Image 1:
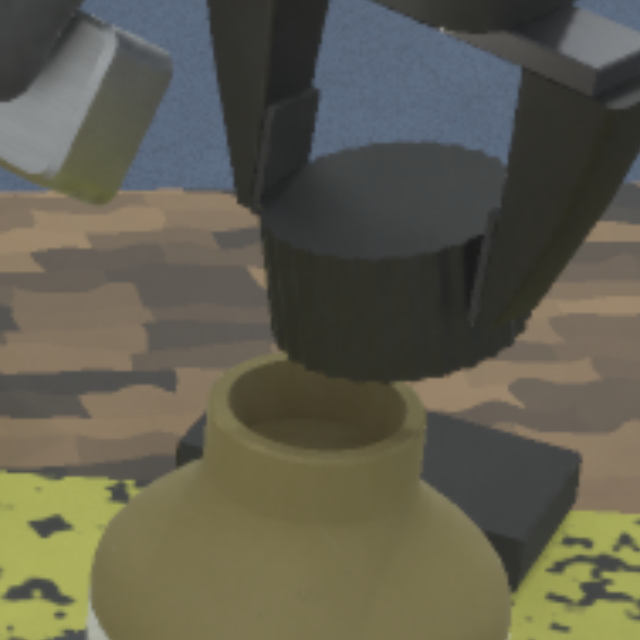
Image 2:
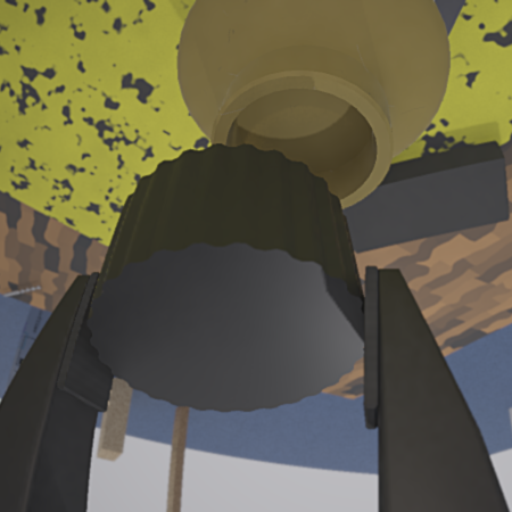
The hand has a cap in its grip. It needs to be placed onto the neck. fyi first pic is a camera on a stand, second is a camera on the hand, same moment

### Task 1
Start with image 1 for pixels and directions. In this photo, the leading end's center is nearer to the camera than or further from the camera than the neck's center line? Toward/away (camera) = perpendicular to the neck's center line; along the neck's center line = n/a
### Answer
nearer
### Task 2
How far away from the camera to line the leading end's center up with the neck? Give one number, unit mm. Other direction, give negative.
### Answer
4
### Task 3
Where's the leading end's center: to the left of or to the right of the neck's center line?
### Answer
right
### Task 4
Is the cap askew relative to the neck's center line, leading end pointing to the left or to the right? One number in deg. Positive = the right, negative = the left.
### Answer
10.0
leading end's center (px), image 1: (400, 319)
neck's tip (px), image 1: (317, 403)
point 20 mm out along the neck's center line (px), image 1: (325, 320)
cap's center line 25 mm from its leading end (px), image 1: (390, 210)
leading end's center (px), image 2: (232, 246)
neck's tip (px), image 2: (300, 154)
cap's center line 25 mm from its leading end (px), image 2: (228, 337)
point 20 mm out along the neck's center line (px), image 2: (294, 210)
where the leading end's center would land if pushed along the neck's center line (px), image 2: (247, 175)
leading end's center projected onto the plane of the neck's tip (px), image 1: (389, 421)
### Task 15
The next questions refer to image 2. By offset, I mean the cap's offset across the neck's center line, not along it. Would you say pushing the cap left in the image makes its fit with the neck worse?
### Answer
Yes
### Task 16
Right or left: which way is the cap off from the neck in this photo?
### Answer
It's off to the left.
